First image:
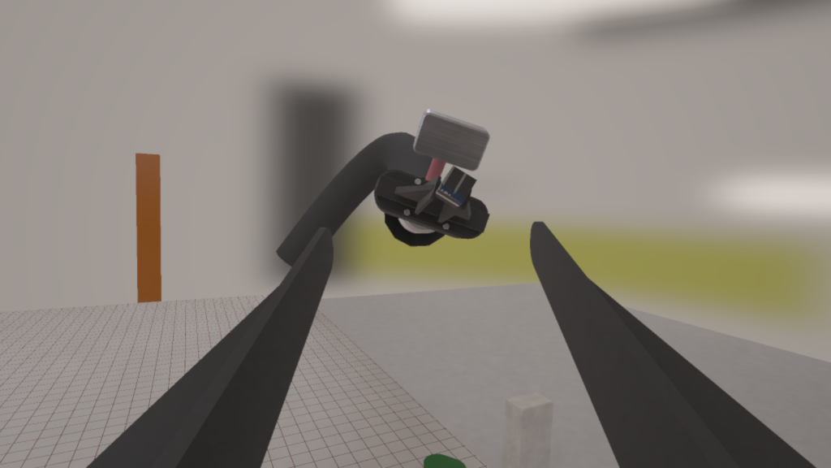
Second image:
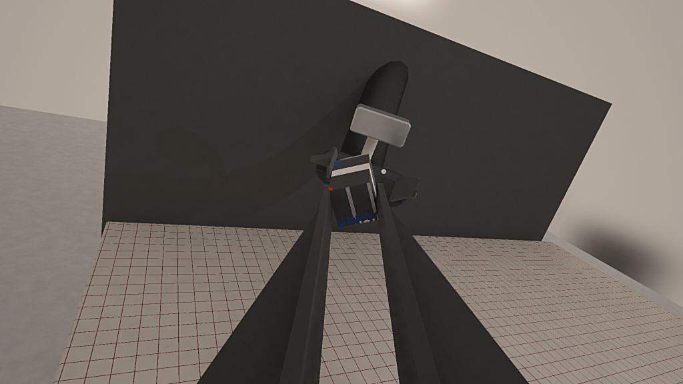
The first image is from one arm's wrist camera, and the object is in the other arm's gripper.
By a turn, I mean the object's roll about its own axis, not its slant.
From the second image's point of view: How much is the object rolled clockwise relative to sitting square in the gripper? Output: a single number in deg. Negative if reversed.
-12

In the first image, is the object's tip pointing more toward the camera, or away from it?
toward
